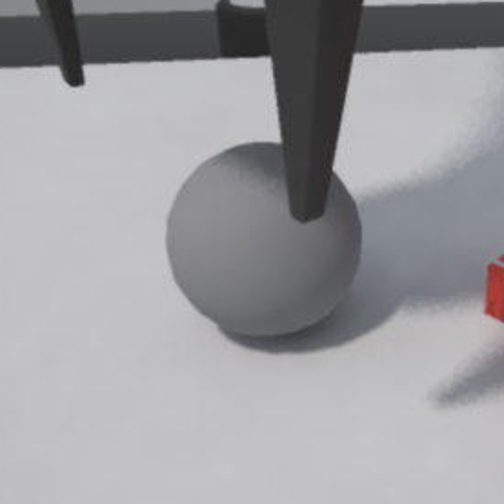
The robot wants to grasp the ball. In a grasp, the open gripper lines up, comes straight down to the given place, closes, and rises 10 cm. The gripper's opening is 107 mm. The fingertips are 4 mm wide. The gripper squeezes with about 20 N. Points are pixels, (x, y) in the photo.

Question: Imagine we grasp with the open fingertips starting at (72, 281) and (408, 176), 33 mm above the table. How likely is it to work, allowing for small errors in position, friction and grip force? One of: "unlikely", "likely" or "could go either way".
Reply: likely
